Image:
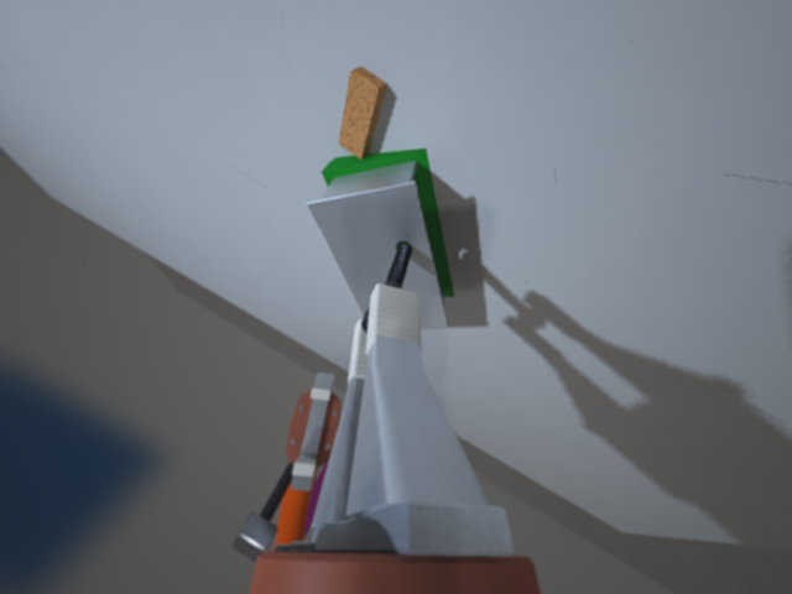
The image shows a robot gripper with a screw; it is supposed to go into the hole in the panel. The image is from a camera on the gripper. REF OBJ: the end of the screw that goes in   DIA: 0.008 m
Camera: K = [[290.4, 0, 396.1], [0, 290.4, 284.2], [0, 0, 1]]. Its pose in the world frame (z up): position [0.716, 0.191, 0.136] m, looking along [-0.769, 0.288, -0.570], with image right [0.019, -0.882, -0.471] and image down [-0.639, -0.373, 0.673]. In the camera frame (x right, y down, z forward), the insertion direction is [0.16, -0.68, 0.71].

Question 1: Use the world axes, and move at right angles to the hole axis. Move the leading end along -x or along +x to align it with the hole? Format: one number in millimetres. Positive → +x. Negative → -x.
0.4

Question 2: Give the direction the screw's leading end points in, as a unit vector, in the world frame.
[-0.06, 0.26, -0.96]

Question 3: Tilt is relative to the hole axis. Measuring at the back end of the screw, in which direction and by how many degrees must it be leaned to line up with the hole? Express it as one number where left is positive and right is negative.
-3°

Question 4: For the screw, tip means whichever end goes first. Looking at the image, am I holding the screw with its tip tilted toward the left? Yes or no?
No

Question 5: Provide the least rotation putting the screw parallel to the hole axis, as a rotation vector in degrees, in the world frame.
[4, 3, 1]

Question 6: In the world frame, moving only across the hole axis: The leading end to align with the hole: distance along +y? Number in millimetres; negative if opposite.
0.9

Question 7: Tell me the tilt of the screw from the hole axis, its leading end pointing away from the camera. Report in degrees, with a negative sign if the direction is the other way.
-3

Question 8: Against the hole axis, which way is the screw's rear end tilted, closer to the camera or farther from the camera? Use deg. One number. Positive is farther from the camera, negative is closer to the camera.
3
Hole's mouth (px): [403, 247]
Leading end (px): [405, 249]
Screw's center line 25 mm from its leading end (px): [394, 283]
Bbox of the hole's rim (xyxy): [395, 241, 411, 254]
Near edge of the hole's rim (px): [405, 241]
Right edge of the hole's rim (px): [411, 249]
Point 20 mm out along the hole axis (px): [397, 273]
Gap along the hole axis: 0.4 mm
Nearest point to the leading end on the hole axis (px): [403, 248]
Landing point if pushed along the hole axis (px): [405, 248]
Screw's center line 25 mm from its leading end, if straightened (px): [397, 282]
